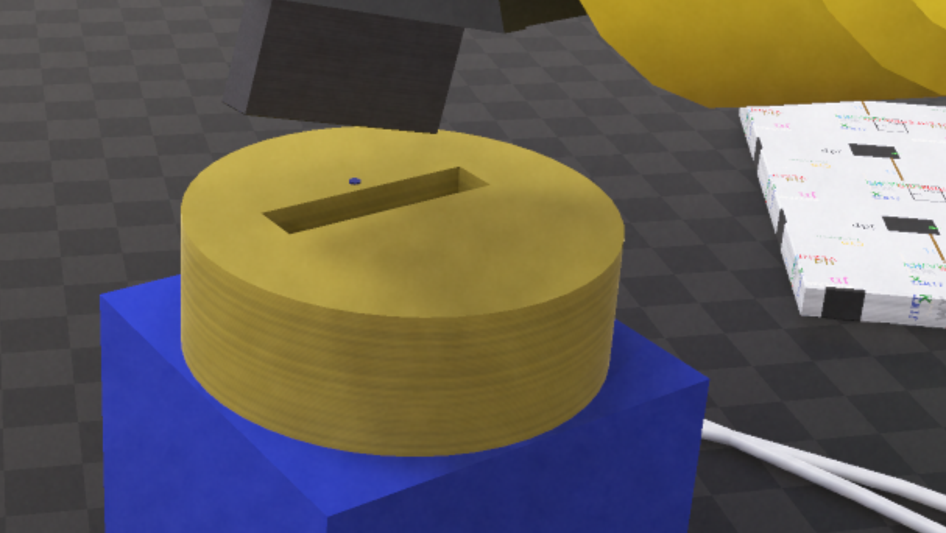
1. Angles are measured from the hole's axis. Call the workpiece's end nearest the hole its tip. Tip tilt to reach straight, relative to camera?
11° away from the camera.
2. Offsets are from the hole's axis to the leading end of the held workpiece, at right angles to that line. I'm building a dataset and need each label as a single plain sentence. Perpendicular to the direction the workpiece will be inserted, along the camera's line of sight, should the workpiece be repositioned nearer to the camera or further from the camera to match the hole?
It should be repositioned further from the camera.
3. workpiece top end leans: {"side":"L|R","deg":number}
{"side":"R","deg":11}
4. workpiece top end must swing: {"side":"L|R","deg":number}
{"side":"L","deg":11}
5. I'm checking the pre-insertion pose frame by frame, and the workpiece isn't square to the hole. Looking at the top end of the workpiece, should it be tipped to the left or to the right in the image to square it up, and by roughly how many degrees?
To the left, about 11°
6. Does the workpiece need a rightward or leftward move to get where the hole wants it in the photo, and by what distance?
Rightward, 7.7 mm
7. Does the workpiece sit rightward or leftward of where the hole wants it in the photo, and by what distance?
Leftward, 7.7 mm
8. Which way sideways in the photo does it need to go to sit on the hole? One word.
right
